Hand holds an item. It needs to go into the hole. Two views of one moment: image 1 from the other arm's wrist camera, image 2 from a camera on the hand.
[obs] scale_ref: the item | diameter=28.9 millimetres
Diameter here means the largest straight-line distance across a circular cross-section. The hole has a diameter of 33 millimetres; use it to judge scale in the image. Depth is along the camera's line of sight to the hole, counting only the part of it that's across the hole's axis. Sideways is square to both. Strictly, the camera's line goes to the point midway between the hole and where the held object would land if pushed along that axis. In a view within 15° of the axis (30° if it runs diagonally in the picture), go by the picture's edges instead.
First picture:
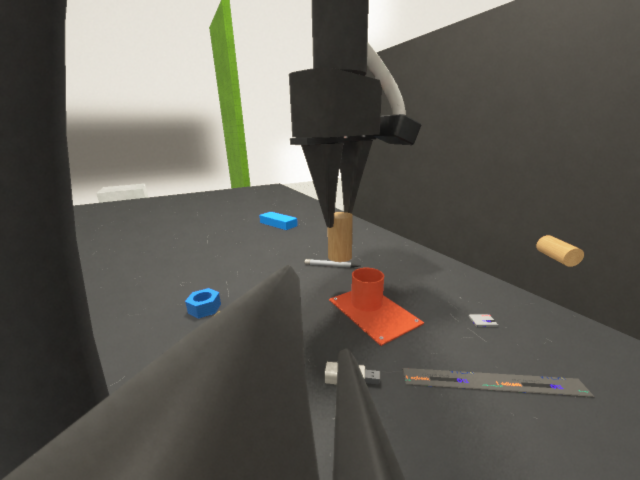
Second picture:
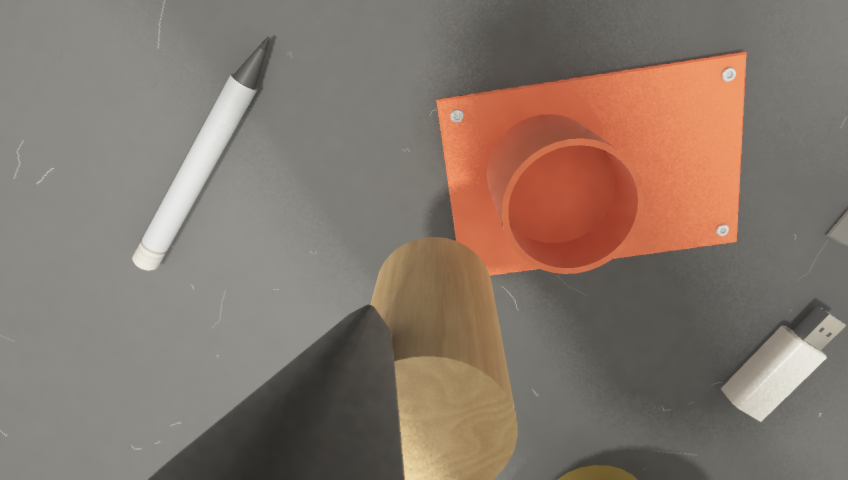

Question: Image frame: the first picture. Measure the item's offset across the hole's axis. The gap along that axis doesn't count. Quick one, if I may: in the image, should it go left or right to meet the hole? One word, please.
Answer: right

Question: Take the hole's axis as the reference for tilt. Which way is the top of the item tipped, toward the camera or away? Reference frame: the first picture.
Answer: away

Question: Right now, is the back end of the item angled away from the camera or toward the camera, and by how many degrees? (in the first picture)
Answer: Away from the camera, 2 degrees

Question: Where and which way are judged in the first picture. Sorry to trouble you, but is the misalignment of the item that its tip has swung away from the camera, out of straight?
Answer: No

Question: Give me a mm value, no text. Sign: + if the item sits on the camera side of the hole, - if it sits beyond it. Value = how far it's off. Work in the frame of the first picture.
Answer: -22
